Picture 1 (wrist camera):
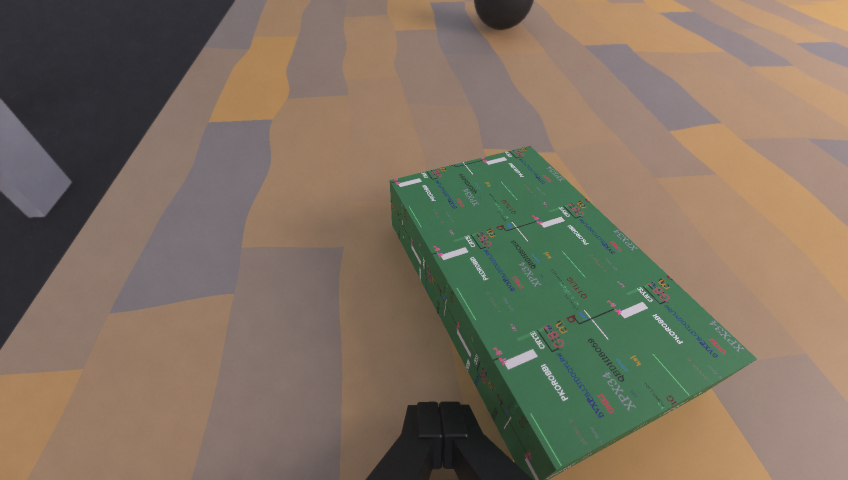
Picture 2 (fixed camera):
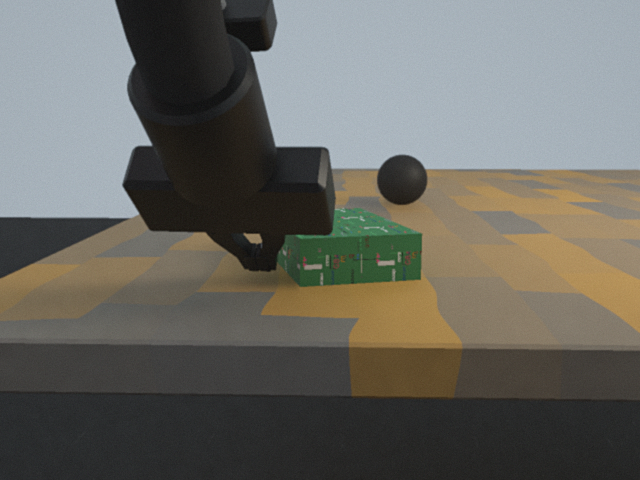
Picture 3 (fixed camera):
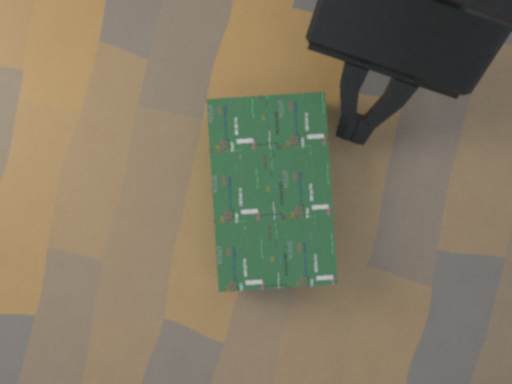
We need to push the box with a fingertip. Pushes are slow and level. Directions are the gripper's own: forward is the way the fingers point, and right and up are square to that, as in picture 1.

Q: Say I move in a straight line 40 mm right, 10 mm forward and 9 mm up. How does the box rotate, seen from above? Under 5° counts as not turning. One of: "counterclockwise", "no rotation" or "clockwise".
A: counterclockwise

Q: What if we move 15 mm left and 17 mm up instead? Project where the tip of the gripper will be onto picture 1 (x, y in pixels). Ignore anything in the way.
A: (396, 372)

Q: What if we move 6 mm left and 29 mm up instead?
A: (424, 341)

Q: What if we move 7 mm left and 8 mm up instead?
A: (419, 396)
